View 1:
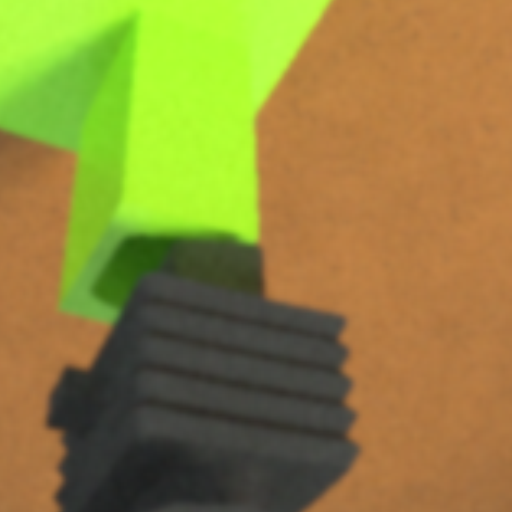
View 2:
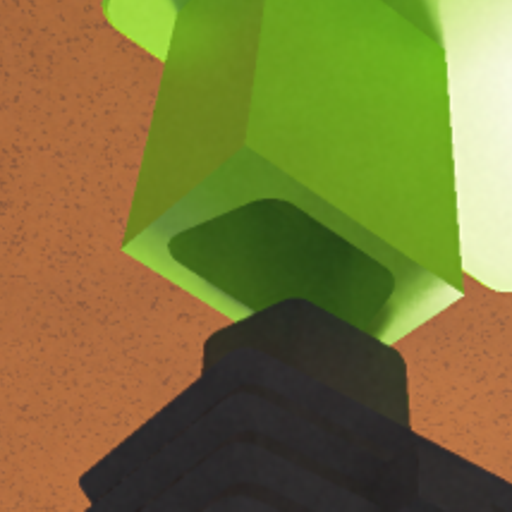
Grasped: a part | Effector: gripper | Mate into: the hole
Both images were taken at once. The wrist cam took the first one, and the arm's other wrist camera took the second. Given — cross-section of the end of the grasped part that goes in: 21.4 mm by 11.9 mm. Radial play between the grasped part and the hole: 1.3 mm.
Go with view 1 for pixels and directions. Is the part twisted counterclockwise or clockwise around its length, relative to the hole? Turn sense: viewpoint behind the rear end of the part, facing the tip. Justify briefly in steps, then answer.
Across its tip, its midline runs from (158,269) to (234,287)
Matched to the hole, that would run from (159,268) to (233,288)
So it's rolled about 2° counterclockwise
So: counterclockwise
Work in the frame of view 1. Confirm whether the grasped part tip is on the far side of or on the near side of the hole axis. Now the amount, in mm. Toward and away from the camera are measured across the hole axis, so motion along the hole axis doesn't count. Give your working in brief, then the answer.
View 1: tip at (196,278), hole at (152,277)
View 2: tip at (316,353), hole at (292,272)
Let g be the gap along the axis, d the offset away from view 1's camera, and s the offset to the right in view 1
s ≈ 6.4 mm
In view 1 it looks -0.2 mm out along the axis: 0.82 g + 0.58 d - 0.02 s = -0.2
In view 2 it looks 3.1 mm across the axis (right is positive): -0.96 d - 0.29 s = 3.1
Solving: g = 3.6 mm, d = -5.2 mm
So: near side, 5.2 mm
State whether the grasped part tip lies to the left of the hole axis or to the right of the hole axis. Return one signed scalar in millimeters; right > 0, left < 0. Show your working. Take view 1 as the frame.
Tip at (196,278), hole at (152,277)
Gap along the axis ≈ 3.6 mm
Pushed straight in, it lands at (197,258)
Its miss has a component of 44.5 px right
Scale that way ≈ 6.96 px/mm
Offset = 44.5 / 6.96 = 6.4 mm
So: 6.4
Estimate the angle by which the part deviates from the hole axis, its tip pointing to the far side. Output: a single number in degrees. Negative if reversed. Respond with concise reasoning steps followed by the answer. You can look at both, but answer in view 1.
Tip at (196,278)
30 mm back along its center line: (193,470)
If it were straight, that would be at (193,475)
The difference has a component of 4.5 px to the near side
At about 3.23 px/mm, that's 4.5 / 3.23 = 1.4 mm
Its rear end leans asin(1.4 / 30) = 3° that way, so its tip points to the far side
So: 3
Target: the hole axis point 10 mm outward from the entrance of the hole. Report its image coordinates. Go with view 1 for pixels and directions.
(148,335)
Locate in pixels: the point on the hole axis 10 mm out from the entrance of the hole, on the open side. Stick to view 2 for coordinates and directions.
(286,352)
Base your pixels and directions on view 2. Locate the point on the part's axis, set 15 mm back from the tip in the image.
(317,487)
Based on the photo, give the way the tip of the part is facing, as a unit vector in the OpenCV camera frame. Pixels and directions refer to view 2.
[0.02, -0.55, 0.84]
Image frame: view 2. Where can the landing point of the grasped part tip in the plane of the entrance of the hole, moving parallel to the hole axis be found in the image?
(318,324)
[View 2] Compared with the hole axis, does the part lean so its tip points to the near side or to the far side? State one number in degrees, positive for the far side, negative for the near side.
-1
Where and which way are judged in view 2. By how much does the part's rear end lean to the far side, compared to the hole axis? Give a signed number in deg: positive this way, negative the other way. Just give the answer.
1
